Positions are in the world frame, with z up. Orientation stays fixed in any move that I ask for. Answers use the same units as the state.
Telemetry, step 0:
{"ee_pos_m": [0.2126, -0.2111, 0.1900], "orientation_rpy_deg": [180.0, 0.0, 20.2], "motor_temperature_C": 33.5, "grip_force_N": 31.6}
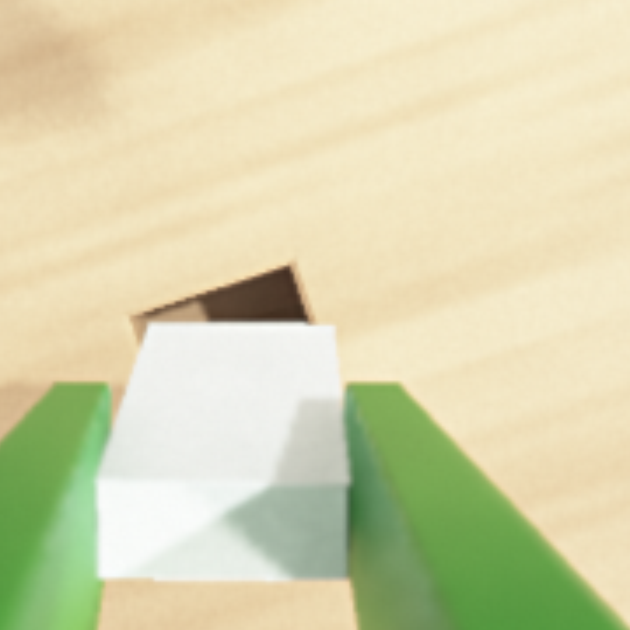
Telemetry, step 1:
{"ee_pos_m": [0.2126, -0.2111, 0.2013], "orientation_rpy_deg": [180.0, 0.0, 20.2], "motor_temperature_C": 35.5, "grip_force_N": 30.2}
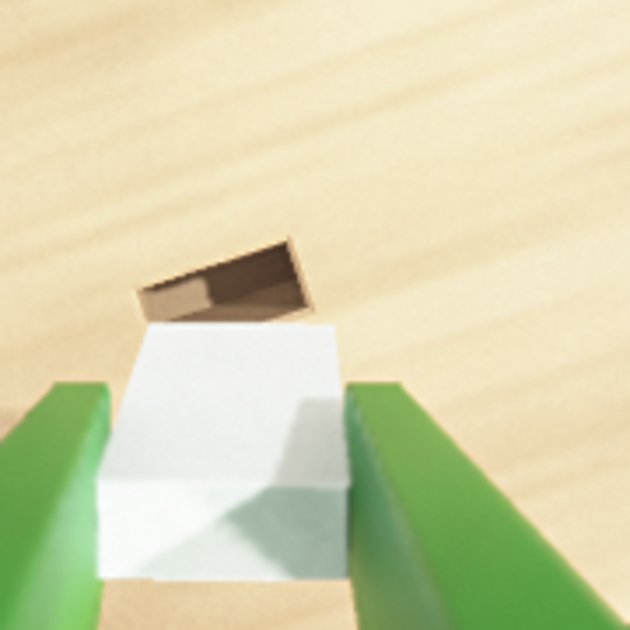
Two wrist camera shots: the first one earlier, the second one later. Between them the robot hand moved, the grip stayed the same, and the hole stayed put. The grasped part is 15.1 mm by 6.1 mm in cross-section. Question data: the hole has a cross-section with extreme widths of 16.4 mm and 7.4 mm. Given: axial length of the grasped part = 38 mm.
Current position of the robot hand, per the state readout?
[0.2126, -0.2111, 0.2013]
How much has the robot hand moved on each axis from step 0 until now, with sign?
[0.0000, 0.0000, 0.0113]
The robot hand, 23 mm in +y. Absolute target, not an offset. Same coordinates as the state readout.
[0.2126, -0.1881, 0.2013]
